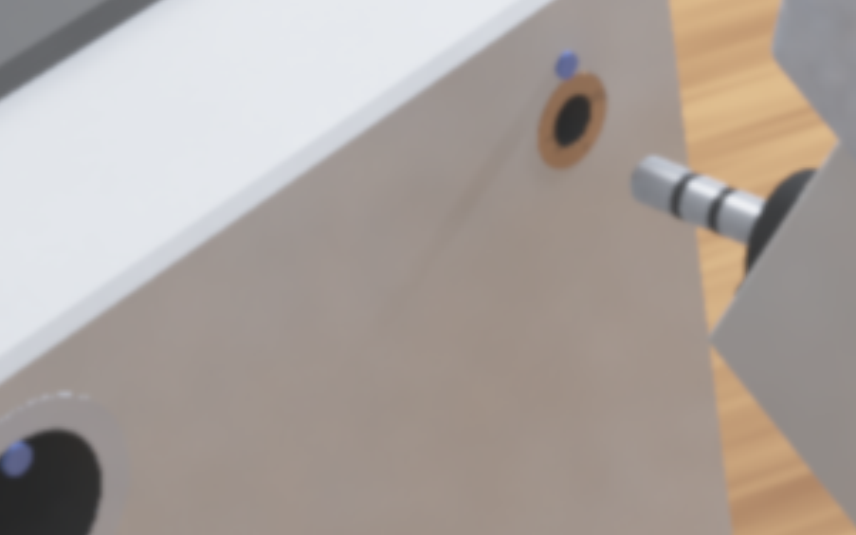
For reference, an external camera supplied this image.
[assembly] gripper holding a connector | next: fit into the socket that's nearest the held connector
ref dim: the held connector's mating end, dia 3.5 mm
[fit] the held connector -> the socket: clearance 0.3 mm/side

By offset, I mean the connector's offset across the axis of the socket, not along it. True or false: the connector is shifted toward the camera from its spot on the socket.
False
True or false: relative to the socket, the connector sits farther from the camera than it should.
True
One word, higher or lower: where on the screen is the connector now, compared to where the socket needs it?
lower
